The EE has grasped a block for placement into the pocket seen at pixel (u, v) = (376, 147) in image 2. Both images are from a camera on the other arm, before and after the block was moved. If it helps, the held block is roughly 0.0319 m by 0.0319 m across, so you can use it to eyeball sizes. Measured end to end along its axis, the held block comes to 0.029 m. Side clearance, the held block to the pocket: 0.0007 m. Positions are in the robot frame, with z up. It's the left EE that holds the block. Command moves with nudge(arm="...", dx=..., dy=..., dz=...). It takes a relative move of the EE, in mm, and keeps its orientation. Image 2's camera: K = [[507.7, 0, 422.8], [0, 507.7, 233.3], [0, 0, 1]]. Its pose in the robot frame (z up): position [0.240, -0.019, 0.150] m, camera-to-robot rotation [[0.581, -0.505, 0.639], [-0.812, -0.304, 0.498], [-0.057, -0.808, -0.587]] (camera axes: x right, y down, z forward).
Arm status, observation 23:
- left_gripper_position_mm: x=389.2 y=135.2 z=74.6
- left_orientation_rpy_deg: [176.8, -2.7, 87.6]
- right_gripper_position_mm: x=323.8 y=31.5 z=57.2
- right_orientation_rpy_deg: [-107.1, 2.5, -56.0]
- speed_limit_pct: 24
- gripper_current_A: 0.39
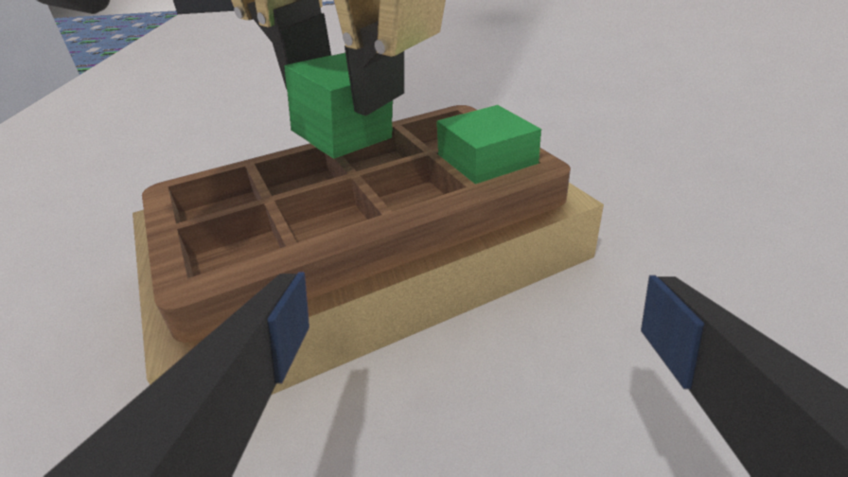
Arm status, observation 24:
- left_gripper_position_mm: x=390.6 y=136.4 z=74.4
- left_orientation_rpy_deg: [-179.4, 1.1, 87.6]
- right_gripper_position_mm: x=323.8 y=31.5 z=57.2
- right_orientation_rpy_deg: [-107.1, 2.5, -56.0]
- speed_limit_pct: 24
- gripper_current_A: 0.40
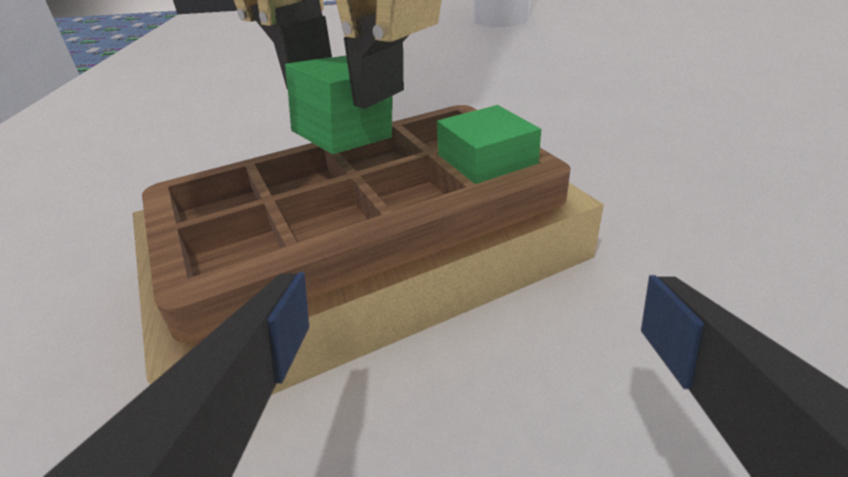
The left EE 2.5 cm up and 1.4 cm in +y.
nudge(arm="left", dx=0.0, dy=14.0, dz=25.0)
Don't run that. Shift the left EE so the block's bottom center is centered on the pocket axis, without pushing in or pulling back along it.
nudge(arm="left", dx=14.2, dy=-7.1, dz=0.0)
